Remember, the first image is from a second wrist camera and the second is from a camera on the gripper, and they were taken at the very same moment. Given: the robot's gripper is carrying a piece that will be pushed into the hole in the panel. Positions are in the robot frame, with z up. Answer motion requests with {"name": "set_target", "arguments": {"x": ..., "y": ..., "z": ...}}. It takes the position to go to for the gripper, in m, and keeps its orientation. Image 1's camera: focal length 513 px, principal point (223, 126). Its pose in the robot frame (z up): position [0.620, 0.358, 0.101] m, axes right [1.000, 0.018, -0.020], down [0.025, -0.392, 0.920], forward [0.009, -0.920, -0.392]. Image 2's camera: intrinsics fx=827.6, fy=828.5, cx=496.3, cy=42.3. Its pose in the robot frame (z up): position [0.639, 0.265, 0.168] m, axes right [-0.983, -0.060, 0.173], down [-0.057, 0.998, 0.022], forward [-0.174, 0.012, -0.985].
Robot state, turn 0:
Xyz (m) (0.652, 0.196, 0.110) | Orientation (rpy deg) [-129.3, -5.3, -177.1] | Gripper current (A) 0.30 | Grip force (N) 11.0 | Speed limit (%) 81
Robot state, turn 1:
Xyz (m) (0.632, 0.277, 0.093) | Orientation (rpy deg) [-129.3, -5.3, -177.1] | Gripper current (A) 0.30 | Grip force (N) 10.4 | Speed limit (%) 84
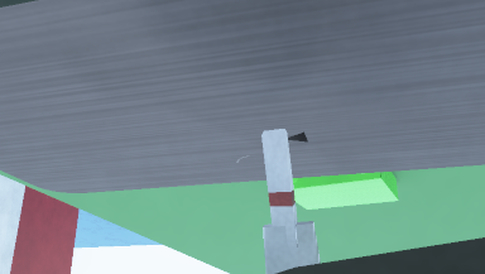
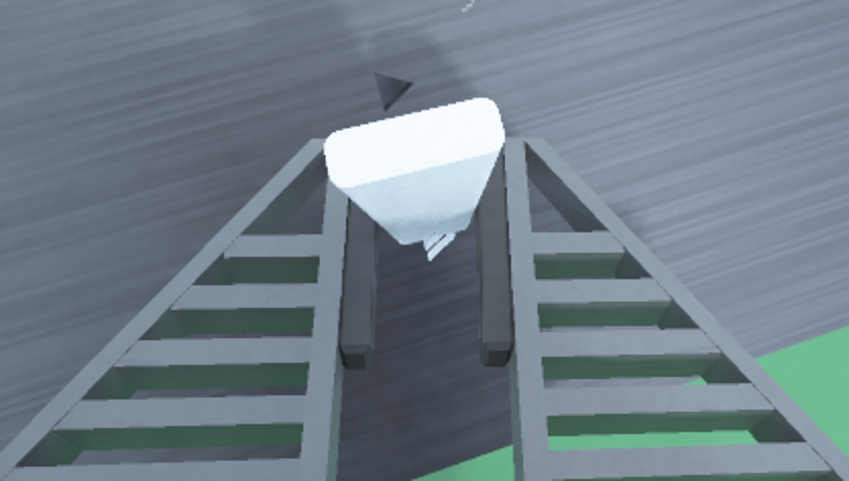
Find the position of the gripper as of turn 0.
(0.652, 0.196, 0.110)
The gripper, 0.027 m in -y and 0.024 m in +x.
{"name": "set_target", "arguments": {"x": 0.656, "y": 0.250, "z": 0.093}}
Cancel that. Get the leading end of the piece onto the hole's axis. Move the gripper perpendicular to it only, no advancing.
{"name": "set_target", "arguments": {"x": 0.638, "y": 0.260, "z": 0.093}}
